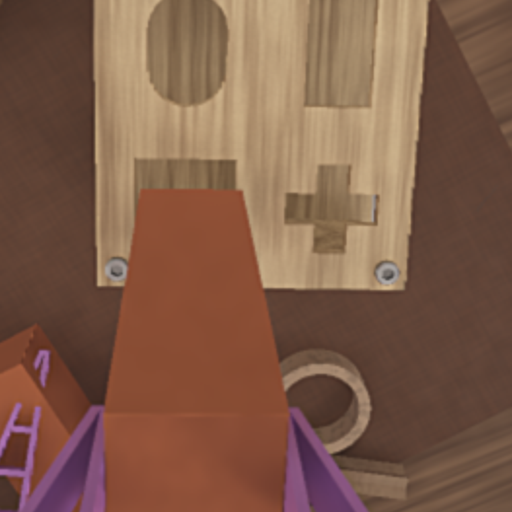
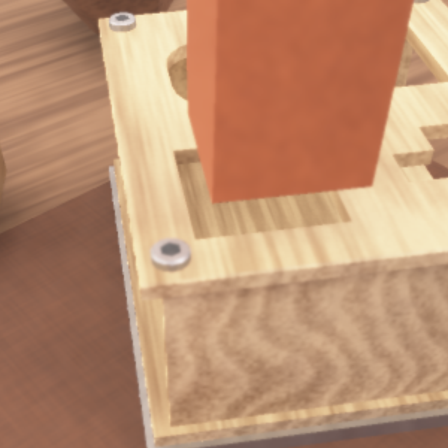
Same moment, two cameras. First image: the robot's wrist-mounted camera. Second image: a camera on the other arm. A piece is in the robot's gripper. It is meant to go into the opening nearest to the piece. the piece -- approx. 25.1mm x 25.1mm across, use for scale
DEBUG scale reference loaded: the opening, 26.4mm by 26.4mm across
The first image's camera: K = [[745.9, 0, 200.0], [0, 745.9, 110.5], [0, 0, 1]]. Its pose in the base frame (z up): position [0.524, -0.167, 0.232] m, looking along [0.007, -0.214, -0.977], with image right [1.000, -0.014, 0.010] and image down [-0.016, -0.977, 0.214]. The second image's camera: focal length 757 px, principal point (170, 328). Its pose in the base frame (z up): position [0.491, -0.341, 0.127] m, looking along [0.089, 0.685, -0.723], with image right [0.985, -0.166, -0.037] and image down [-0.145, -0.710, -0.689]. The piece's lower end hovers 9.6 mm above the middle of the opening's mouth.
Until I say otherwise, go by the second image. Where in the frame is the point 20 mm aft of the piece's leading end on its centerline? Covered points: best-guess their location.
(285, 32)

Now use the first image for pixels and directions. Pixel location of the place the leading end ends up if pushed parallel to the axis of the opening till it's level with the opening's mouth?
(190, 222)

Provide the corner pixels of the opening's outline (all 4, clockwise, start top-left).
(134, 158), (237, 159), (234, 255), (134, 254)

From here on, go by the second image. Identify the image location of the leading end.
(274, 148)

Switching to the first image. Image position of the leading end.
(190, 235)

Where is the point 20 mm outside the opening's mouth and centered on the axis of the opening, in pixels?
(184, 236)

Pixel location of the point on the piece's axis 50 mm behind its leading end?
(192, 347)

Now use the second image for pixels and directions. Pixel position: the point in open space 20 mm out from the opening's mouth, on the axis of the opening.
(262, 79)

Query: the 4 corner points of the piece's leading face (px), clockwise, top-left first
(187, 113), (327, 100), (372, 188), (211, 204)

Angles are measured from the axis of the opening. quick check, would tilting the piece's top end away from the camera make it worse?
no

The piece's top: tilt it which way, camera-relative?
Away from the camera.

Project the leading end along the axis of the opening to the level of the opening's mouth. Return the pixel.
(270, 196)

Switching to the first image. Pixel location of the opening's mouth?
(185, 207)

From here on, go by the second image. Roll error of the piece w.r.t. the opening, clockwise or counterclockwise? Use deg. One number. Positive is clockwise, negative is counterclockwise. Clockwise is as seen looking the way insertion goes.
0

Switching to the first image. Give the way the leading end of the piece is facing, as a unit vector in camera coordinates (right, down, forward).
[-0.02, -0.25, 0.97]

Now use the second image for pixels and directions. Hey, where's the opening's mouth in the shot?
(257, 184)

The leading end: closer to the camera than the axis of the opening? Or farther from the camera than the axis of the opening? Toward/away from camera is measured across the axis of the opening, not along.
Closer

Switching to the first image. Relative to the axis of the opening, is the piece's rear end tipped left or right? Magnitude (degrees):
Right, 1°
